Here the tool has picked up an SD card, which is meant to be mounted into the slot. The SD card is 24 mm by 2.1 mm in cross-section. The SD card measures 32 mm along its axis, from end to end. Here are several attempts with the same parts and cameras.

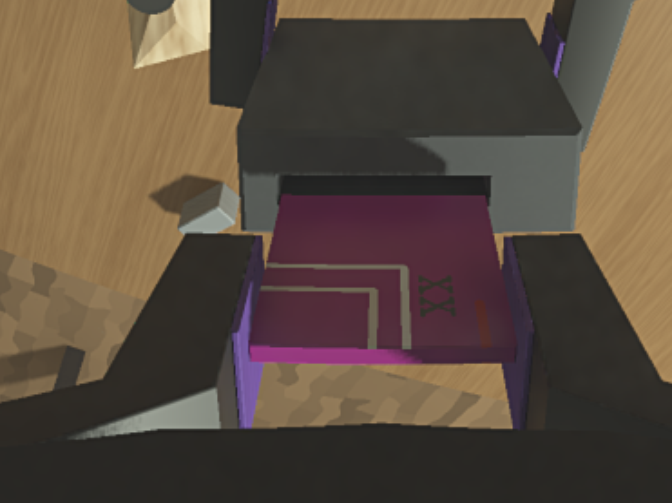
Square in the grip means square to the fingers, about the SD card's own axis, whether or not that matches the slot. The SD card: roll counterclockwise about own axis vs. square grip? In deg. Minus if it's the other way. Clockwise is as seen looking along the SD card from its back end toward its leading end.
0
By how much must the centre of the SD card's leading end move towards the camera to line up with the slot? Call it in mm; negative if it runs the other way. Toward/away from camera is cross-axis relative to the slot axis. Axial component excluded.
0
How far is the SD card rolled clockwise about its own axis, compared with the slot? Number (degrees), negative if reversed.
0
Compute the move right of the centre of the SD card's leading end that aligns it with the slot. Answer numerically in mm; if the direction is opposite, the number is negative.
0
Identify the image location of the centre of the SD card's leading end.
[383, 203]
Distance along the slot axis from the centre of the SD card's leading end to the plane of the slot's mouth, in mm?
3 mm

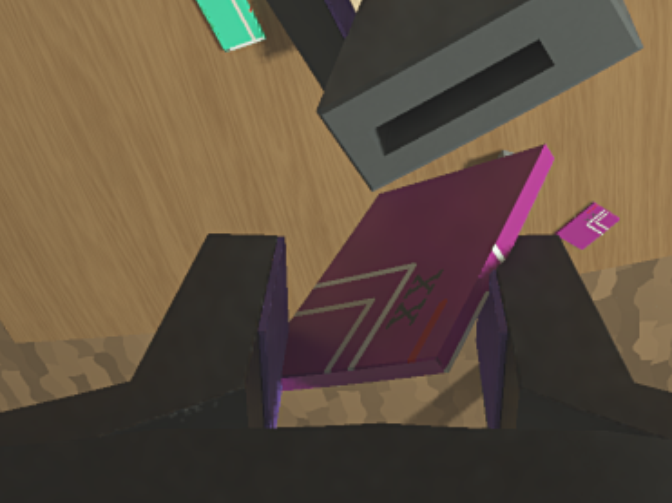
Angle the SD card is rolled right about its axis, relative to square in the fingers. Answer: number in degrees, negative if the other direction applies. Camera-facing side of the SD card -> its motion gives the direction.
-35
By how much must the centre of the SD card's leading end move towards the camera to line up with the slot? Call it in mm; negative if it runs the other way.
2
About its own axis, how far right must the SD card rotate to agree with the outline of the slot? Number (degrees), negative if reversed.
0
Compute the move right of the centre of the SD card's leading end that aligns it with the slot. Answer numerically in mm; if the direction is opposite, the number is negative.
-1
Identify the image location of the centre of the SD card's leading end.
[462, 176]
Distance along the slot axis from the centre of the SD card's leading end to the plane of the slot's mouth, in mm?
18 mm
